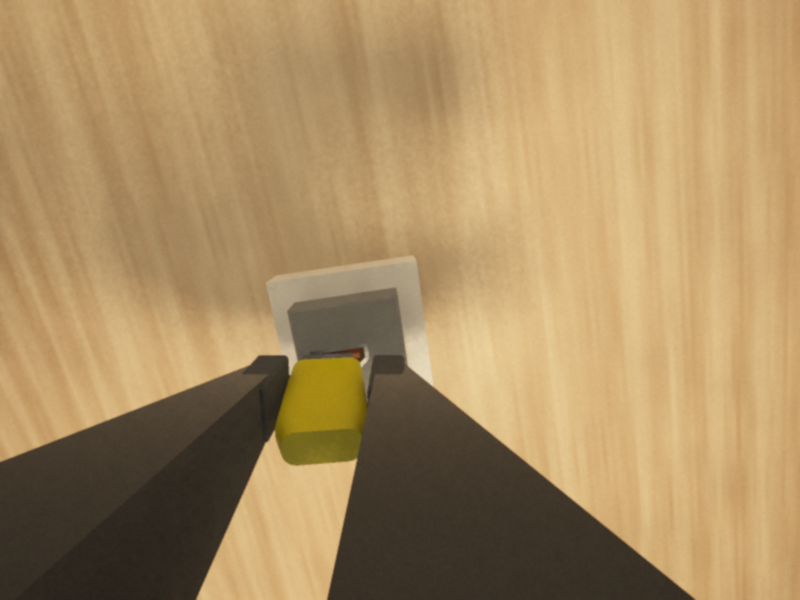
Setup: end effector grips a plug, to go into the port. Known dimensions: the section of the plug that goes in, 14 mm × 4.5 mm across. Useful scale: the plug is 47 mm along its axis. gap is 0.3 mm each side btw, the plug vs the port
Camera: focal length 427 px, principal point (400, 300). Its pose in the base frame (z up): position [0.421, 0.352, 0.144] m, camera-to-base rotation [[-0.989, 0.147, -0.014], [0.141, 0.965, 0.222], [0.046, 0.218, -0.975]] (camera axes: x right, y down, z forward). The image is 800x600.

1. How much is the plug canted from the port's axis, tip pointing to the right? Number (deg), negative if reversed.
-5
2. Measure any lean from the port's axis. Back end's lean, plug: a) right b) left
a
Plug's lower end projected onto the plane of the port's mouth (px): (328, 360)
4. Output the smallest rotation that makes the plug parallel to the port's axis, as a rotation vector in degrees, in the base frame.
[0, 6, 0]
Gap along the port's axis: 0.8 mm
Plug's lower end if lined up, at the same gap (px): (340, 360)
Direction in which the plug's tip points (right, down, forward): [-0.14, -0.20, 0.97]
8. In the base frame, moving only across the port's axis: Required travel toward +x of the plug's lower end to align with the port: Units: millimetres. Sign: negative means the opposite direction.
-3.5
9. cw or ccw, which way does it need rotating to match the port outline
ccw
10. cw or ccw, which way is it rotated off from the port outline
cw
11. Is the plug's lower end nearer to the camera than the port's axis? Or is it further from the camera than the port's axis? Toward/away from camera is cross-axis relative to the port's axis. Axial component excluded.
Further
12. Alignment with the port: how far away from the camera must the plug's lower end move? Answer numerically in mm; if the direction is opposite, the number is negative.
-1.3
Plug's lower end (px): (328, 361)
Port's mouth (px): (340, 359)
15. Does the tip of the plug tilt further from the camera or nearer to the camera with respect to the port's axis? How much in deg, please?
3 deg further
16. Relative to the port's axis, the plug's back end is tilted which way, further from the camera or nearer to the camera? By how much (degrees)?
3 deg nearer
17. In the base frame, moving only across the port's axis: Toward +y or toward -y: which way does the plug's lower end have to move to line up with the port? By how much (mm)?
0.2 mm +y
